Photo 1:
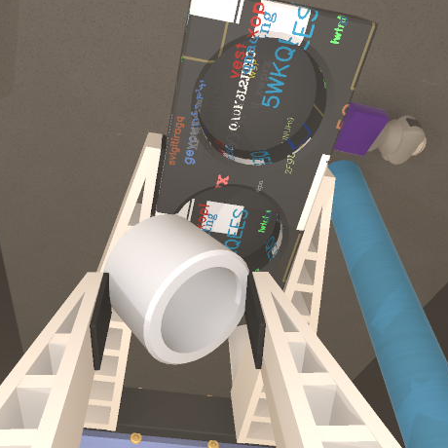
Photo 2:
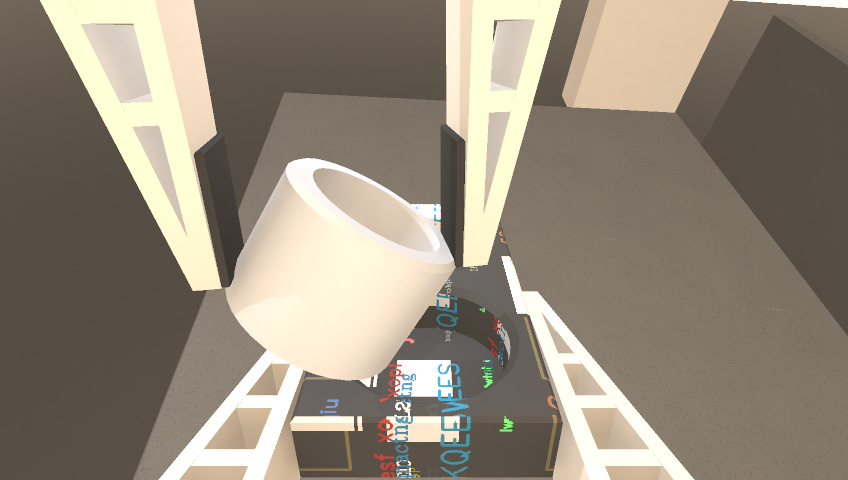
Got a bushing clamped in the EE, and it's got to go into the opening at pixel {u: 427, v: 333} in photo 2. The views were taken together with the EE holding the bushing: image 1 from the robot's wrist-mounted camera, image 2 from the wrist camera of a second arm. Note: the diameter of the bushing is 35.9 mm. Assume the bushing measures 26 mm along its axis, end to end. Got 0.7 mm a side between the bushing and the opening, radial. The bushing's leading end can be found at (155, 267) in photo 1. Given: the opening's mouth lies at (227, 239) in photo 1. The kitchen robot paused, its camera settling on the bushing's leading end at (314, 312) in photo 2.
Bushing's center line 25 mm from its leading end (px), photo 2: (377, 210)
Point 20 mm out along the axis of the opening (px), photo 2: (427, 256)
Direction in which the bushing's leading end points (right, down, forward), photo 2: [-0.53, 0.80, 0.27]
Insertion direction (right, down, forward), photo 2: [0.00, 0.88, 0.47]
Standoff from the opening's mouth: 11.1 mm
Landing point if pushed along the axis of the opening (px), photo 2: (320, 355)
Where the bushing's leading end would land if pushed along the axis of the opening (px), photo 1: (156, 247)

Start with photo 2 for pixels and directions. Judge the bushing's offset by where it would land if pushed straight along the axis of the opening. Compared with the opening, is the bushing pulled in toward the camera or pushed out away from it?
Pulled in

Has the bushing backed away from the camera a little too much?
No

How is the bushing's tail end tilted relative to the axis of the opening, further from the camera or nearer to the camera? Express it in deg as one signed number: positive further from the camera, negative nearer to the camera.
+4

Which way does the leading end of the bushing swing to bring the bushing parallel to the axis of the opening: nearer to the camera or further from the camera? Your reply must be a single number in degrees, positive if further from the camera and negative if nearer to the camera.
+4

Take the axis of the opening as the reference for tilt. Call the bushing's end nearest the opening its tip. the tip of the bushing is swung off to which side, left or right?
left

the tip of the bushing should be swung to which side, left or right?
right
